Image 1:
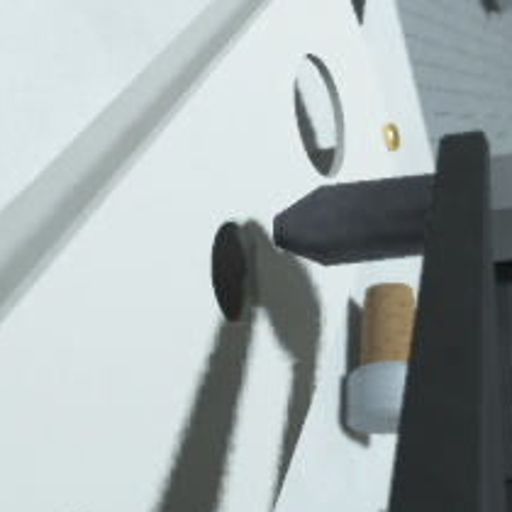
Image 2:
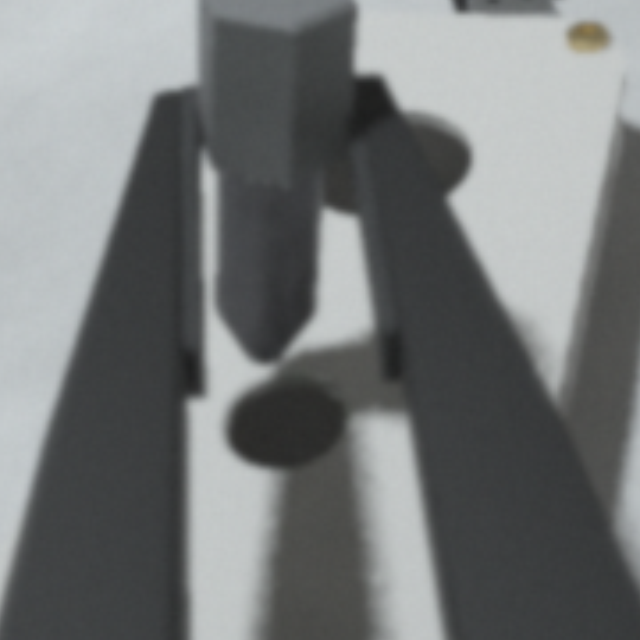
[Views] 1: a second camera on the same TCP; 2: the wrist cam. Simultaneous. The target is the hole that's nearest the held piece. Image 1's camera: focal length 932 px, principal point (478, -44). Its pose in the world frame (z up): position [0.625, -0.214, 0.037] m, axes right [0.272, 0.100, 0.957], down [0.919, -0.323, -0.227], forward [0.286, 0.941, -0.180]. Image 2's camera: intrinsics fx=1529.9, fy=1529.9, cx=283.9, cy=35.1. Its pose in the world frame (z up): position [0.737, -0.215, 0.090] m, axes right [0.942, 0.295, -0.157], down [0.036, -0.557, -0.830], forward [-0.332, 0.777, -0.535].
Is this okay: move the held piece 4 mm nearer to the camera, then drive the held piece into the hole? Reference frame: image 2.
No. Swing the held piece's back end 12° to the left and 2° nearer to the camera, pivoting on its tip. Then make that move, and guide it straight in.

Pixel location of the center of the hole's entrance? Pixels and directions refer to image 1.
(237, 270)

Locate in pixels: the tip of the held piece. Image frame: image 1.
(276, 230)

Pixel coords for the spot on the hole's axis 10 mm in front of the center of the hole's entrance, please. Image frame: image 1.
(309, 257)

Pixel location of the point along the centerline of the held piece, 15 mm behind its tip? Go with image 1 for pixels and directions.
(391, 218)

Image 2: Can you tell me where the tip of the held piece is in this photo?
(263, 352)

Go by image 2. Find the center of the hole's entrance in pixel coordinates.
(285, 418)

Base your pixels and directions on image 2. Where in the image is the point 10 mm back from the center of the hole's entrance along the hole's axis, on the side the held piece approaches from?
(268, 346)

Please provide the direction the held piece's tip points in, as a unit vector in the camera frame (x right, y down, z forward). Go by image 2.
[-0.04, 0.88, 0.48]

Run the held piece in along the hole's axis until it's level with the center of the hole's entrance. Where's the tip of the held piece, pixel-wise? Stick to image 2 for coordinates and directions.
(272, 389)

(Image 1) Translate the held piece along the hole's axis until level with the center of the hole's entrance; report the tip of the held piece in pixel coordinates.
(240, 237)

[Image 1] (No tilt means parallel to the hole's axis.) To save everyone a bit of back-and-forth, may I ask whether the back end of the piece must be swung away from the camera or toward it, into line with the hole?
Toward
